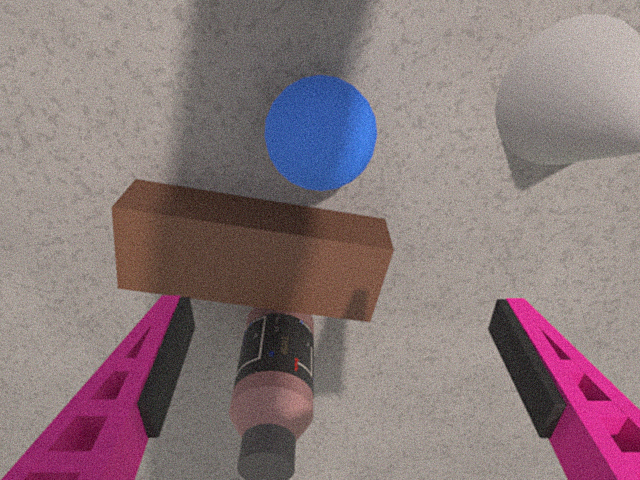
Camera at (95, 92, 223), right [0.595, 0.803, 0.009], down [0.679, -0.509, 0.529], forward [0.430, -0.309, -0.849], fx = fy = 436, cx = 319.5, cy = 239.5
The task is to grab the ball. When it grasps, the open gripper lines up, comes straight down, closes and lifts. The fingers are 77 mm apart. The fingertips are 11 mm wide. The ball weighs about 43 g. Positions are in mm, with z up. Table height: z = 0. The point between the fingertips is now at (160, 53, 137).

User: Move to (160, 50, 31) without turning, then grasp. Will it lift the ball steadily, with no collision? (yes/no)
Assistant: yes
